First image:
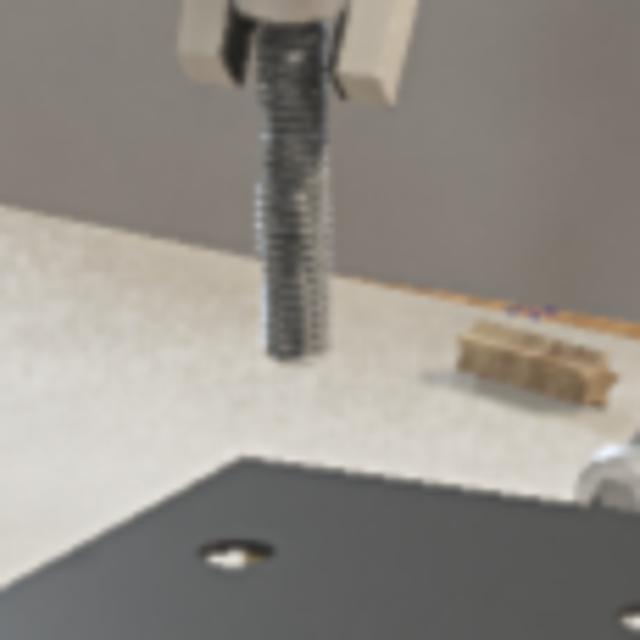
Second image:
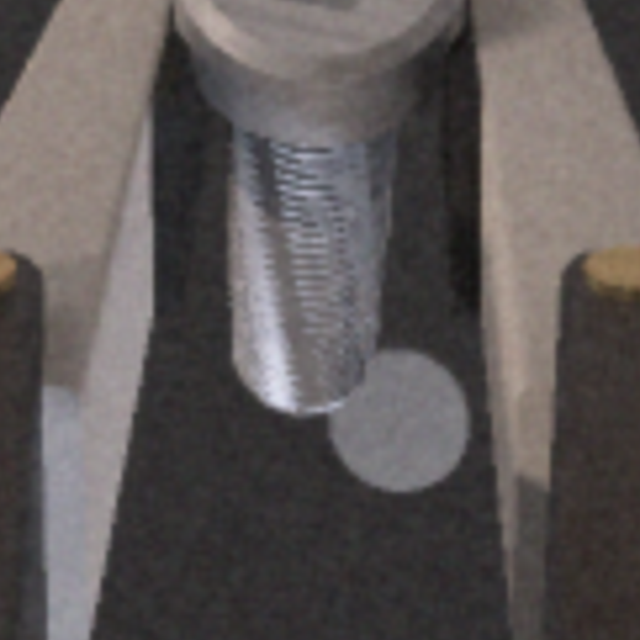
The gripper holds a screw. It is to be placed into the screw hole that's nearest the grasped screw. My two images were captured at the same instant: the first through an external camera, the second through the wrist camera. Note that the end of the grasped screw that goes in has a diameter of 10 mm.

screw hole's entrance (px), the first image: [236, 551]
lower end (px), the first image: [297, 351]
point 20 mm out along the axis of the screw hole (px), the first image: [233, 417]
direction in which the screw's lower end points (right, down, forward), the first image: [-0.04, 0.87, 0.50]
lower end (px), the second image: [303, 348]
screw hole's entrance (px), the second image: [400, 417]
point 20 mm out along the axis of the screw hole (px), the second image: [424, 376]
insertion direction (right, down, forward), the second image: [-0.08, 0.37, 0.92]
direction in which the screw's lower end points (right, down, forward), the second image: [-0.04, 0.53, 0.85]
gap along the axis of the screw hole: 30.3 mm
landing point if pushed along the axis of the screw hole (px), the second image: [281, 414]
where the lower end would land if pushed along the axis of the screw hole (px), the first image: [300, 556]

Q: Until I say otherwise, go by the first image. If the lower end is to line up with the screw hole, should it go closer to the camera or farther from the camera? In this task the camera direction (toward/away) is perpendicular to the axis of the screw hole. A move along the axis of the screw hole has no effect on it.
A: farther

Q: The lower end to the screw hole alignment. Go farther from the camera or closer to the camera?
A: farther

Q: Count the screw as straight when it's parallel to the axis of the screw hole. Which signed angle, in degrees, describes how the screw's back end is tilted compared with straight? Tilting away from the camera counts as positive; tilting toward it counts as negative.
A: -10°

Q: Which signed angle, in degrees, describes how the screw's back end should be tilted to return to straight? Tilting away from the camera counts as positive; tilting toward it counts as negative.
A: +10°

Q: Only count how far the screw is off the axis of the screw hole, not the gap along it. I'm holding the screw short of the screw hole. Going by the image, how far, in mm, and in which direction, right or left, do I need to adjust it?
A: 9.1 mm, left

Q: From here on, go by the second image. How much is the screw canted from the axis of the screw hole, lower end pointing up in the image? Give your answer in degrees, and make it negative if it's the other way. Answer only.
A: -10

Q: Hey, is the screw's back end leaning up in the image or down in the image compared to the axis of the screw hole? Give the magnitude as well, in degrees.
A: up, 10°
